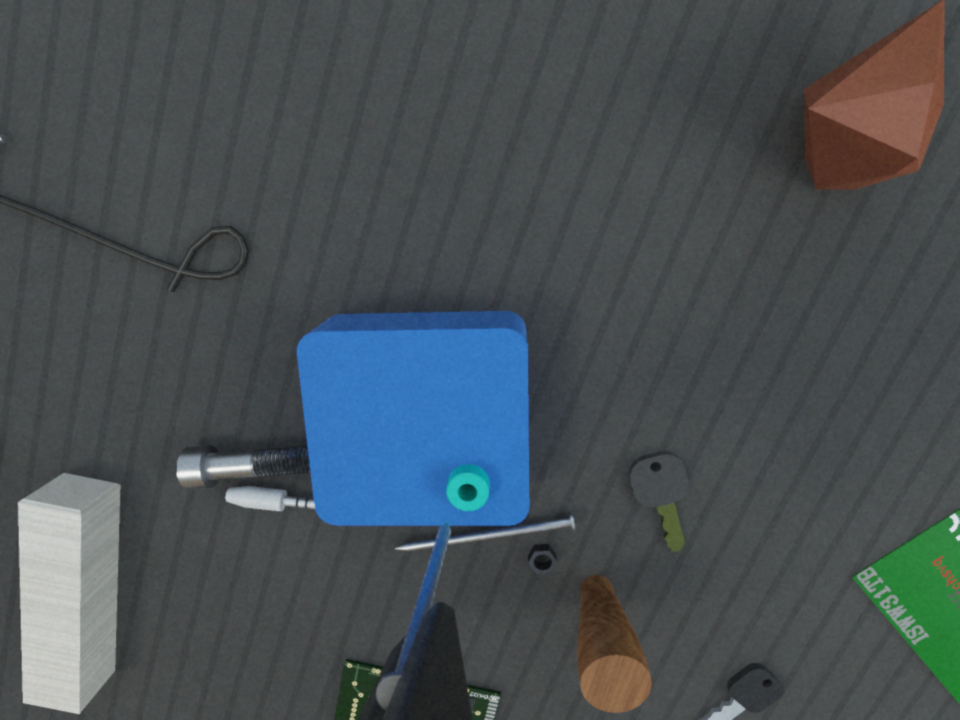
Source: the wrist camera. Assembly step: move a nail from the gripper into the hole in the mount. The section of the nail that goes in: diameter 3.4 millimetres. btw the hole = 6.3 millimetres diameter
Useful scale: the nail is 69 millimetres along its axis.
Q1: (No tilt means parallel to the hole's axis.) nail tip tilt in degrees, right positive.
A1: 2

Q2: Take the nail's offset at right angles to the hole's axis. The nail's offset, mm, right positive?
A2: -4.4 mm

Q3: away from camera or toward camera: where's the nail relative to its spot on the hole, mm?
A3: toward camera, 2.0 mm

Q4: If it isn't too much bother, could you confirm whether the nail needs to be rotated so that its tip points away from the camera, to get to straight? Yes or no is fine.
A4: No

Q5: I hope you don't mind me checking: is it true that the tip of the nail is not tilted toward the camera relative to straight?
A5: Yes

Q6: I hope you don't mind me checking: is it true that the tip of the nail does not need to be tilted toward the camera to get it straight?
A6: No
